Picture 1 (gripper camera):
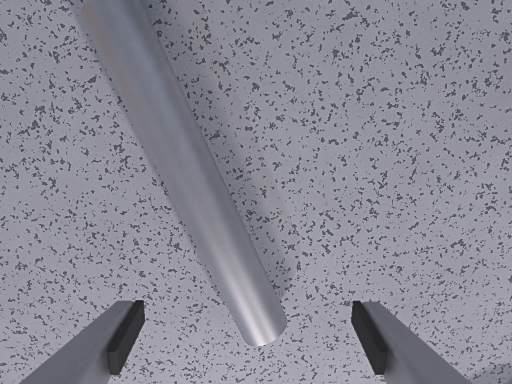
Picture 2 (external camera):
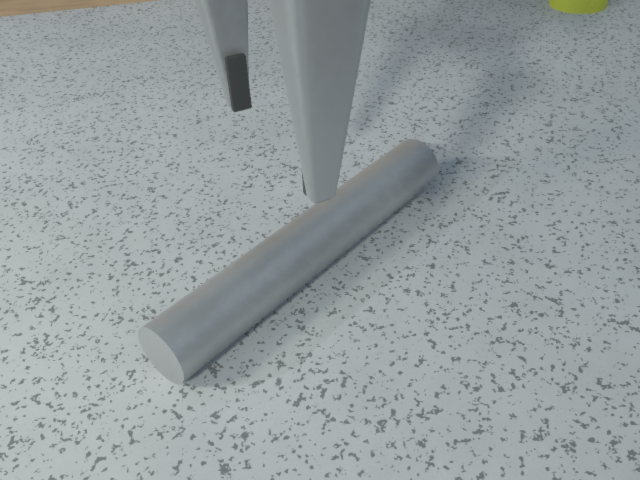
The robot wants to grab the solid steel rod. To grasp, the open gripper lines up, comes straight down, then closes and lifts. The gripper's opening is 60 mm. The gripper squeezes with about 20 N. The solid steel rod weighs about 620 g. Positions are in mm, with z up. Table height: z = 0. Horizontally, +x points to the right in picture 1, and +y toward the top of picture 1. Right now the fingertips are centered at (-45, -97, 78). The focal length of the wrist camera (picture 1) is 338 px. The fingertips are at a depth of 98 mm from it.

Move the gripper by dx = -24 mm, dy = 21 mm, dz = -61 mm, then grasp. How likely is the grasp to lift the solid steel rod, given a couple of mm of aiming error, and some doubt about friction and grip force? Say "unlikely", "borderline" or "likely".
unlikely

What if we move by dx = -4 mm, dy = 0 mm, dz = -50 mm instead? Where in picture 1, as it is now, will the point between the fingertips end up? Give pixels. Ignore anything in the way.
(239, 242)

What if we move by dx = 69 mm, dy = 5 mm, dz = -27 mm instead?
(436, 252)
